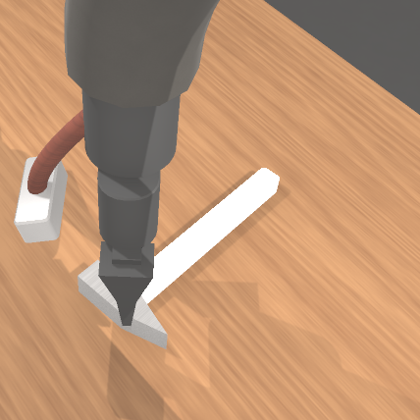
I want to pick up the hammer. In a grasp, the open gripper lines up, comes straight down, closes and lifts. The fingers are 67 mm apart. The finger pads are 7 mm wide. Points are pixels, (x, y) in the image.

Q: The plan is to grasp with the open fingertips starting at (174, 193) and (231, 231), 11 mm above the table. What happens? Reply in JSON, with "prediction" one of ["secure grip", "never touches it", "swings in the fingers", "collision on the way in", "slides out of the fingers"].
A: {"prediction": "swings in the fingers"}
